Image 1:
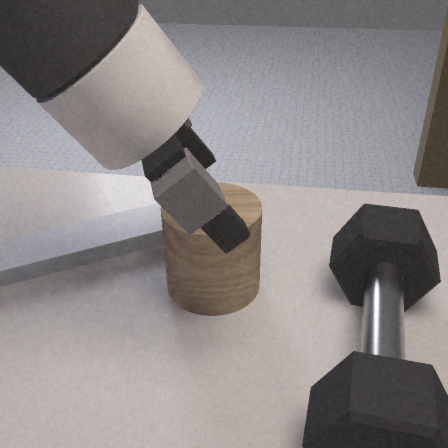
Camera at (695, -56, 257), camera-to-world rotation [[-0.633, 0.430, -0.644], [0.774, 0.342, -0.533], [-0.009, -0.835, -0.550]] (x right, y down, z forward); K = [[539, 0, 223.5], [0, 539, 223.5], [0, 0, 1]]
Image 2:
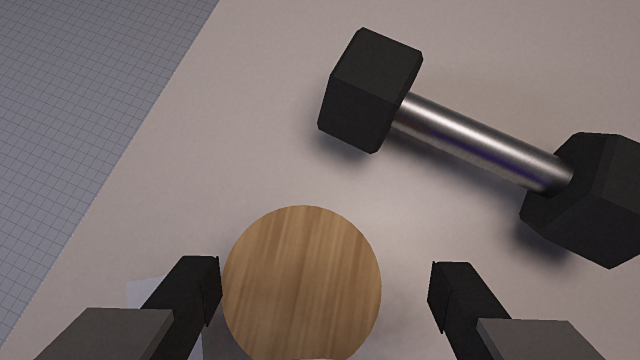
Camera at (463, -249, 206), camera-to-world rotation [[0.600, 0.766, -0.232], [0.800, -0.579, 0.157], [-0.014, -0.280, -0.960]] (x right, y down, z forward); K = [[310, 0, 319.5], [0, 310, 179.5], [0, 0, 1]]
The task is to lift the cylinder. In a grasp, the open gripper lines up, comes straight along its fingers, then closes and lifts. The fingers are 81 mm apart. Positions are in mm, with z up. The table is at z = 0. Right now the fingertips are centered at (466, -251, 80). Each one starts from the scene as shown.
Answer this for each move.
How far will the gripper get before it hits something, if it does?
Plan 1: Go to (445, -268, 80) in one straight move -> All the way
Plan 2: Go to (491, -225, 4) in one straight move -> About 9 mm
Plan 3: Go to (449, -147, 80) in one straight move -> All the way
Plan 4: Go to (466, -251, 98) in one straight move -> All the way
